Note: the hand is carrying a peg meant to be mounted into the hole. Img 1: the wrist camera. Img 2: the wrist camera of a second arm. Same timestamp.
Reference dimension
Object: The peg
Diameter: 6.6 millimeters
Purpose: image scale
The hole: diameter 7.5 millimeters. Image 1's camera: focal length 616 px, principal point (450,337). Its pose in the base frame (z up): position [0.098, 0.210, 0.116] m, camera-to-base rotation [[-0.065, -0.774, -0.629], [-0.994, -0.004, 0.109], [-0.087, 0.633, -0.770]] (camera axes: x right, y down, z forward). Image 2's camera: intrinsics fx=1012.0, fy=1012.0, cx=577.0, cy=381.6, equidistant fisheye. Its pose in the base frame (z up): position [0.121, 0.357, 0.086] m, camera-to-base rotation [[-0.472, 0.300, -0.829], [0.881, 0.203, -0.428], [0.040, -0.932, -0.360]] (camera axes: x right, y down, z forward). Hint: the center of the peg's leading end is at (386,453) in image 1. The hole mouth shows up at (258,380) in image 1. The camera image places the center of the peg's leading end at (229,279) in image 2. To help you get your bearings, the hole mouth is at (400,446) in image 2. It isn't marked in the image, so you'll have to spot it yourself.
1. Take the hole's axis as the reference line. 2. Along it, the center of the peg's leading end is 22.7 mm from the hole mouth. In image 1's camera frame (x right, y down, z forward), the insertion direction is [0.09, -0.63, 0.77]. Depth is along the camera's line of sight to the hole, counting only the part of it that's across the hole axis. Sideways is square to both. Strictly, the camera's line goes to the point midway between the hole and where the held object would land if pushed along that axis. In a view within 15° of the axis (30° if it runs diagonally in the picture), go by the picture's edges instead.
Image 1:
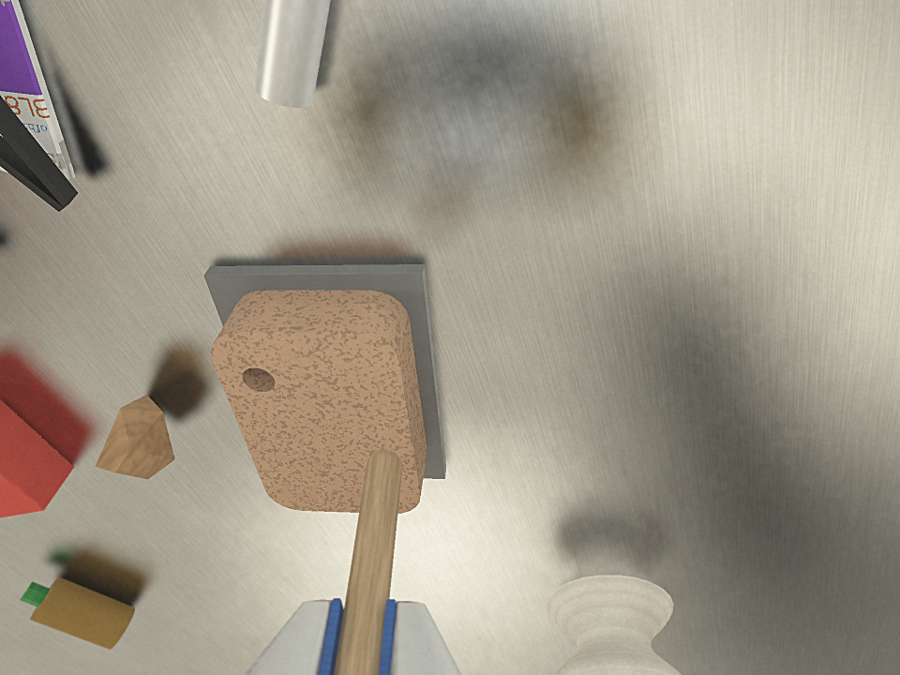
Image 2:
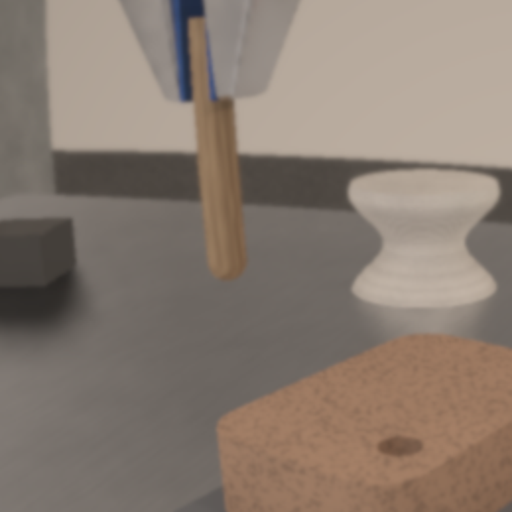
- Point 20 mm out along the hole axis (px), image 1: (226,448)
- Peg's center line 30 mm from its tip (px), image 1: (366,609)
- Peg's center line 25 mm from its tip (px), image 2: (215,129)
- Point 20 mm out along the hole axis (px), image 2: (396,324)
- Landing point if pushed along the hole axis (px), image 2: (239,406)
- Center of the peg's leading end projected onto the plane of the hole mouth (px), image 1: (403,371)
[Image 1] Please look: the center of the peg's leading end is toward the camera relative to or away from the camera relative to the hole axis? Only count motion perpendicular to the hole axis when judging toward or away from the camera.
Toward
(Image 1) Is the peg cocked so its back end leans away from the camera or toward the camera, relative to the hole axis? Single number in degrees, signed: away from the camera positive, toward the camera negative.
-1
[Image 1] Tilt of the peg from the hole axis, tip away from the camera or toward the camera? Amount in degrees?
Away, 1 degree
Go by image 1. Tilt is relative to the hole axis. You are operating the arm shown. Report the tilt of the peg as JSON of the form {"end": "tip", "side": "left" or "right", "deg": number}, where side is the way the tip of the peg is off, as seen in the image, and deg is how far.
{"end": "tip", "side": "left", "deg": 4}
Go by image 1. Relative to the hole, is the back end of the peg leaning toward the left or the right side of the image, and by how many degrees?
Toward the right side, 4 degrees
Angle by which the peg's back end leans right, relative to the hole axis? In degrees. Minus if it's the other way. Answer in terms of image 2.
-3
